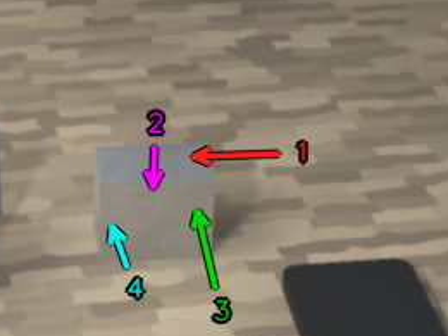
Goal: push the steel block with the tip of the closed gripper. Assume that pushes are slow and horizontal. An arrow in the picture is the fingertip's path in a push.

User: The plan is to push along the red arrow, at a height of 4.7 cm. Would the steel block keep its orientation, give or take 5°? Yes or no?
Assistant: No

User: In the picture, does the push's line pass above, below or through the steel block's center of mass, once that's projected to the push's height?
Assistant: Above it

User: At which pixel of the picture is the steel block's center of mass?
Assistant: [152, 202]

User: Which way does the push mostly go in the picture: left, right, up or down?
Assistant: left

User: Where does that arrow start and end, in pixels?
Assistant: From [277, 153] to [194, 156]
